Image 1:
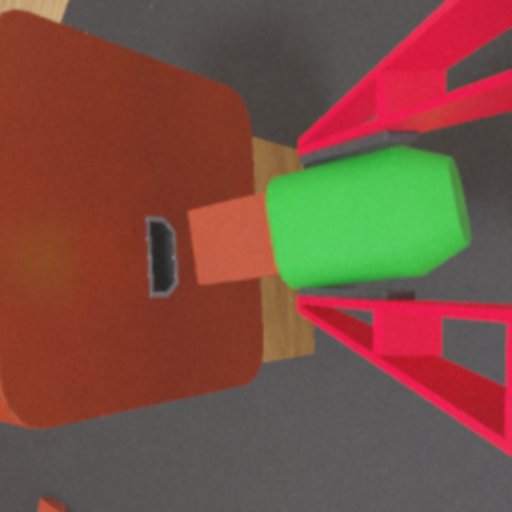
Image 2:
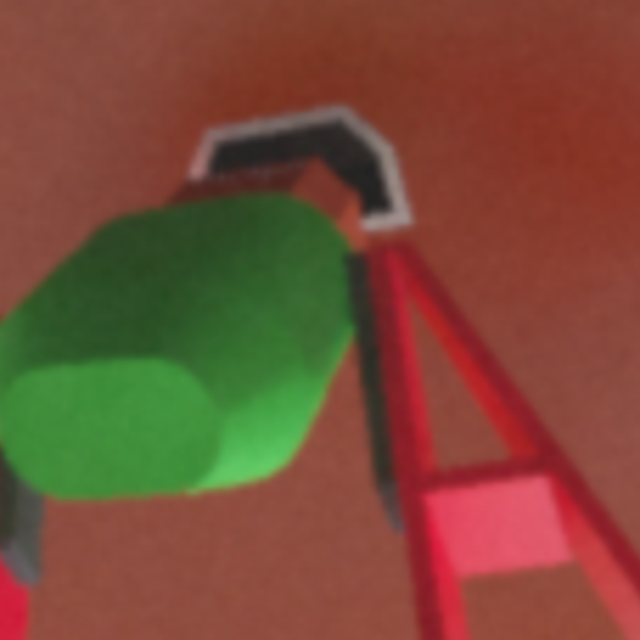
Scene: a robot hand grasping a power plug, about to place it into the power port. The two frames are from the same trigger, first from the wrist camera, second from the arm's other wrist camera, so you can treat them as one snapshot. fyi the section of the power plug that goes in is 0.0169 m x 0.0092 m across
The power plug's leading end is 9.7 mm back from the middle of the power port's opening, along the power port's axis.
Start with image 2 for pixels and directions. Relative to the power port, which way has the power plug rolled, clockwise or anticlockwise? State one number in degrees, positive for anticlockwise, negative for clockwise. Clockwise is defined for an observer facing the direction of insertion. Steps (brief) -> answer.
Across its tip, its midline runs from (251, 167) to (277, 267)
Matched to the power port, that would run from (251, 167) to (277, 267)
So it's rolled about 0°
Answer: 0

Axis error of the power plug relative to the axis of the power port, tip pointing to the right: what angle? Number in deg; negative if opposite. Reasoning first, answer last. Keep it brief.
Tip at (264, 217)
30 mm back along its center line: (163, 354)
If it were straight, that would be at (203, 371)
The difference has a component of 43.5 px to the left
At about 14.65 px/mm, that's 43.5 / 14.65 = 3.0 mm
Its back end leans asin(3.0 / 30) = 6° that way, so its tip points to the right
Answer: 6
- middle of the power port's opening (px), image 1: (162, 256)
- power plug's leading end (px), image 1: (202, 248)
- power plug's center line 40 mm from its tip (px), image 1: (444, 203)
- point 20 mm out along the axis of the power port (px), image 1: (250, 248)
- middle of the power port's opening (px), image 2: (290, 178)
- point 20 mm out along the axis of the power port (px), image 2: (259, 260)
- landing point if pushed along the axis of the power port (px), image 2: (279, 180)
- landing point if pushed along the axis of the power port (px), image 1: (162, 252)

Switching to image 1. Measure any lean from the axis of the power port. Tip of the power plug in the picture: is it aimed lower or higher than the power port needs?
lower

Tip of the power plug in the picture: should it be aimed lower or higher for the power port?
higher

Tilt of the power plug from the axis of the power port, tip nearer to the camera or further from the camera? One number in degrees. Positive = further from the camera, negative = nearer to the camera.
-3
